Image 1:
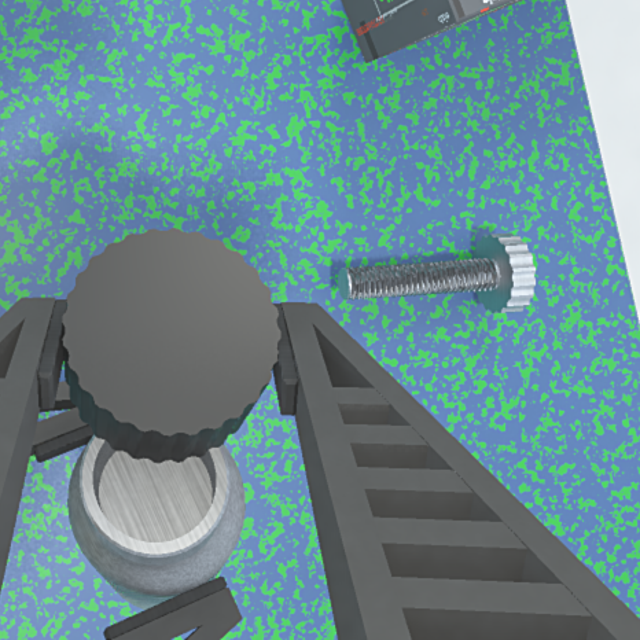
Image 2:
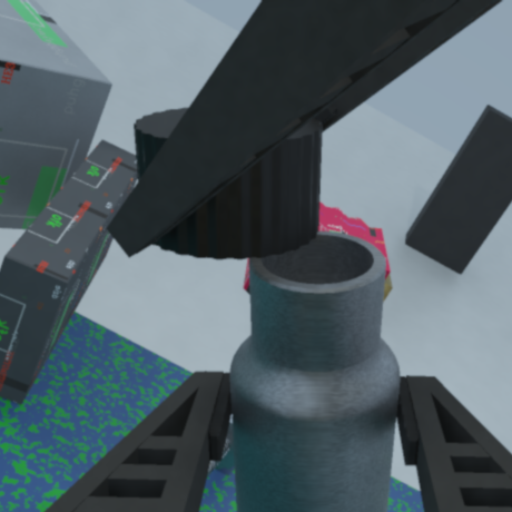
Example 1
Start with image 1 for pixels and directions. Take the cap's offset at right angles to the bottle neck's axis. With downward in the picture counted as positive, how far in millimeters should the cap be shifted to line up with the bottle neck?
+15 mm
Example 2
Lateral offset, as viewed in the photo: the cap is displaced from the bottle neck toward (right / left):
Right
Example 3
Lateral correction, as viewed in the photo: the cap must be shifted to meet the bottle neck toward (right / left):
Left
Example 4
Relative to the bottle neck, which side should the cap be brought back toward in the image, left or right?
Left
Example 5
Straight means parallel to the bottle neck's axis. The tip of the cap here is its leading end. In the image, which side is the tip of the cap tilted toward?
Left
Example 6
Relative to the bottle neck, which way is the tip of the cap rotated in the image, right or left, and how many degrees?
Left, 4.8 degrees
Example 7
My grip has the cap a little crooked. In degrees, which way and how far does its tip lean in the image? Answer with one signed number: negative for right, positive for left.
4.8°
